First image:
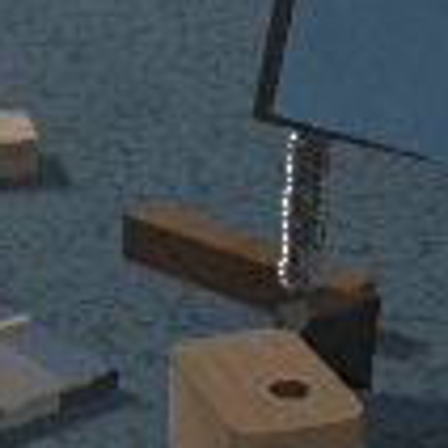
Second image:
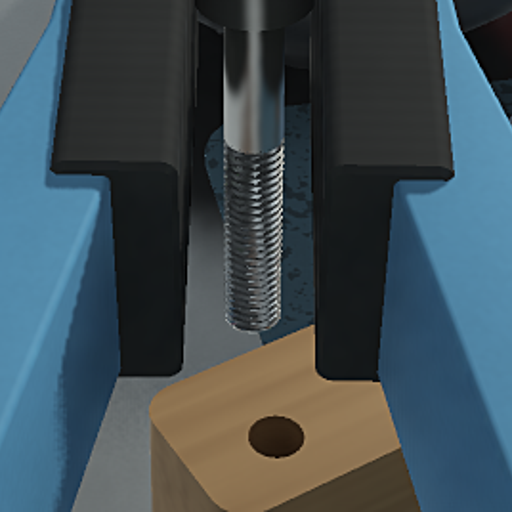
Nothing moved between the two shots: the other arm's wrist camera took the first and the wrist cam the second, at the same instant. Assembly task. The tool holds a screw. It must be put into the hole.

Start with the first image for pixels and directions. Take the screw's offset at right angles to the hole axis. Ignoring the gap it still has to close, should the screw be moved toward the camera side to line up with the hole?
No

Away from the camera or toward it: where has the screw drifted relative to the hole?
Toward it

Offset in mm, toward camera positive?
2.9 mm
